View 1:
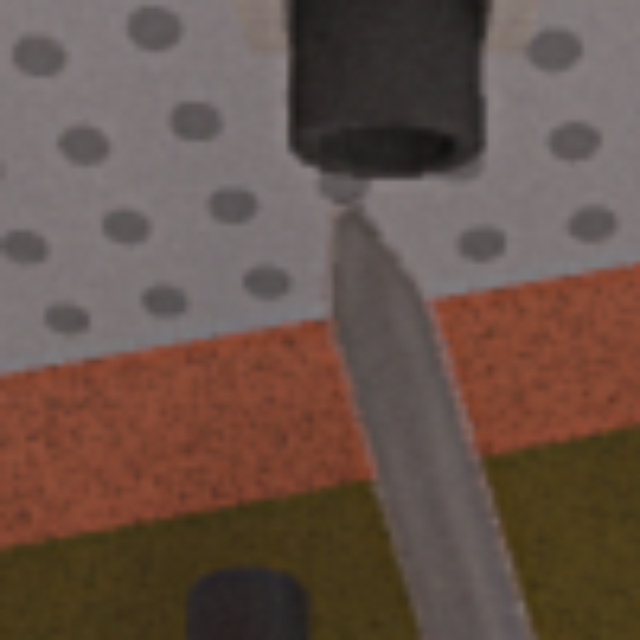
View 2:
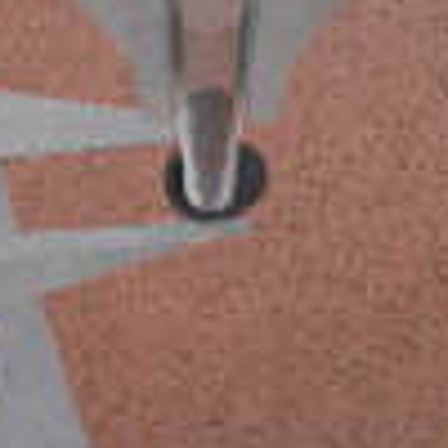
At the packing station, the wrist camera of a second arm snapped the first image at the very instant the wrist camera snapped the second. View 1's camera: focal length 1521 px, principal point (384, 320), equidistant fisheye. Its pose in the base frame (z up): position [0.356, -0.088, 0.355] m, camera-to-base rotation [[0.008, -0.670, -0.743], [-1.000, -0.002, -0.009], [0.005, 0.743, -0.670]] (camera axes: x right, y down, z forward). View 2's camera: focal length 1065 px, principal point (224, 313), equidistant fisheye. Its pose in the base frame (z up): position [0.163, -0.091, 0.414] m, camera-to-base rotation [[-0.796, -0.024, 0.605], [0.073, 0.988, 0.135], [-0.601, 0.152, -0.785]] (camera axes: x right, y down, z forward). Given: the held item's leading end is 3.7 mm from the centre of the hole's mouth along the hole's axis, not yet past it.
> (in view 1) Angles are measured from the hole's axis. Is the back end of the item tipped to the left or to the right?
right
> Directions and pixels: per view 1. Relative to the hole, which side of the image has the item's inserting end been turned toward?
Left
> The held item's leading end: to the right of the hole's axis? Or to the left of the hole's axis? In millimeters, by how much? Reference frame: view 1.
left, 3 mm
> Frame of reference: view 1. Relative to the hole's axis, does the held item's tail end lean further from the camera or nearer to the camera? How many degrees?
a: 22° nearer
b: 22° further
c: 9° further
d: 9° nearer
c
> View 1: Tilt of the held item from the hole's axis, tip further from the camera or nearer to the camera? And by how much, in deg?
nearer, 9°
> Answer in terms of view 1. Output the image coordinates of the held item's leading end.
(344, 200)
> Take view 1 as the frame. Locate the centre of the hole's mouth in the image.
(386, 151)
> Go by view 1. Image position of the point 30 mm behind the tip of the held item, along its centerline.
(458, 573)
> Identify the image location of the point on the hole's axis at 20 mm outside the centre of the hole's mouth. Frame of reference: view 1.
(386, 408)
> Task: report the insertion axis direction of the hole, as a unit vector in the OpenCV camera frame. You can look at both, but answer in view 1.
[0.00, -0.98, 0.21]
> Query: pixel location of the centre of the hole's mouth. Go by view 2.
(205, 179)
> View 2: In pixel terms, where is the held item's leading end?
(209, 198)
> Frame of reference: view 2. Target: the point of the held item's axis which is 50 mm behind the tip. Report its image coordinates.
(210, 93)
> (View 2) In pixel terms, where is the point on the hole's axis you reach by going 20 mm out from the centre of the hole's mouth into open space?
(187, 182)
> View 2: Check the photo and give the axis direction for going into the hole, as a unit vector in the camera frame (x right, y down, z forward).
[0.13, -0.14, 0.98]
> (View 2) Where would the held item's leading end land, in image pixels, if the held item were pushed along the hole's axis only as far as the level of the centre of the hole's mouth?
(212, 197)
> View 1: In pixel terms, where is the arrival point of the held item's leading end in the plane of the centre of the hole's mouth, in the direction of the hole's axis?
(345, 155)
